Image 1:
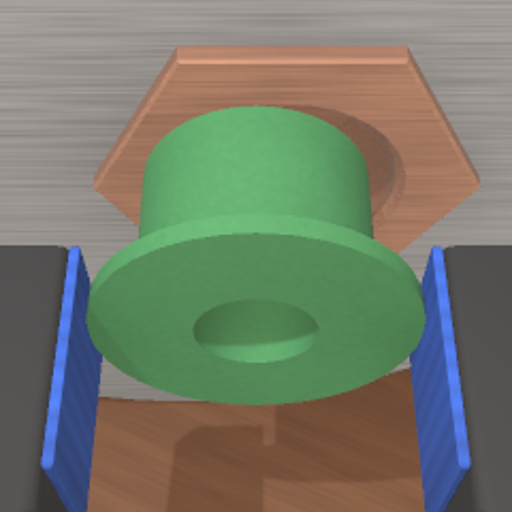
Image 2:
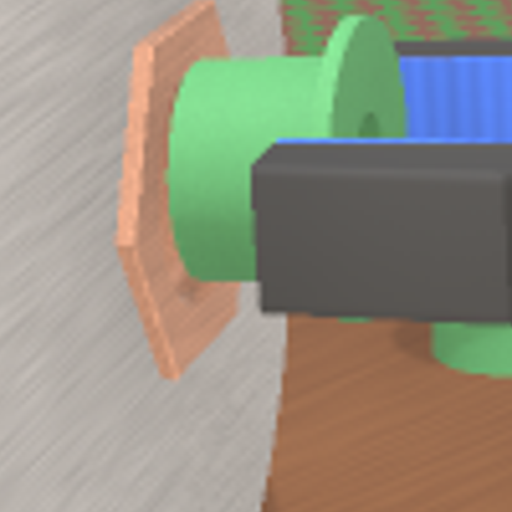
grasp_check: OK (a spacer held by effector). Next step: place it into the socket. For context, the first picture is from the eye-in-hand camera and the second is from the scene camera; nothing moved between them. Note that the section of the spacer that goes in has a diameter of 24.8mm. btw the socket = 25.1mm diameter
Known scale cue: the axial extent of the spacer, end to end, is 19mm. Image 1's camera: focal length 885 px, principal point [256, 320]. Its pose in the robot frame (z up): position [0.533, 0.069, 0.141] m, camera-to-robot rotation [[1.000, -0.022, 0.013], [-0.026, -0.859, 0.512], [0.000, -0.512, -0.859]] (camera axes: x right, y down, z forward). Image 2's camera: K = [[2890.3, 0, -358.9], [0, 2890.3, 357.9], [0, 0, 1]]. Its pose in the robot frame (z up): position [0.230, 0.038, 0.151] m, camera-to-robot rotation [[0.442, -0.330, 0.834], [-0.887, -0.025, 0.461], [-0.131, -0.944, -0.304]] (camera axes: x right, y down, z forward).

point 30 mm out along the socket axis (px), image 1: [292, 430]
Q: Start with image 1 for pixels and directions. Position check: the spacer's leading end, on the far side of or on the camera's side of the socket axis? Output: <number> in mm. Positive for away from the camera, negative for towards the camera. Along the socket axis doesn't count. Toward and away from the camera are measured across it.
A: -3.2
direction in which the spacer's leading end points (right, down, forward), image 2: [-0.88, -0.03, 0.48]
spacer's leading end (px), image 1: [255, 186]
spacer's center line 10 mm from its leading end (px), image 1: [255, 261]
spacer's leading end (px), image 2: [203, 169]
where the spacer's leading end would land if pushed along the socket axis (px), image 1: [255, 172]
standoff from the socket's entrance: 2.1 mm
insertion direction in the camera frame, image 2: [-0.88, -0.03, 0.48]
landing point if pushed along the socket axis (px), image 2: [185, 169]
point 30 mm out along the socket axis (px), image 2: [464, 188]
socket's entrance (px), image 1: [286, 189]
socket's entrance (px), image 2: [197, 187]
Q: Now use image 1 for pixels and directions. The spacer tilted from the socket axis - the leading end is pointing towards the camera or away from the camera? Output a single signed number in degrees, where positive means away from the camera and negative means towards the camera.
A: 0.0
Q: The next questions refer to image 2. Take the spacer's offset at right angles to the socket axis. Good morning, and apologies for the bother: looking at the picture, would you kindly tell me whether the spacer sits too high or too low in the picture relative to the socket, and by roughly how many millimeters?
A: Too high, by 2.0 mm
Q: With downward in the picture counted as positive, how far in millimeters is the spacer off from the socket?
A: -2.0 mm
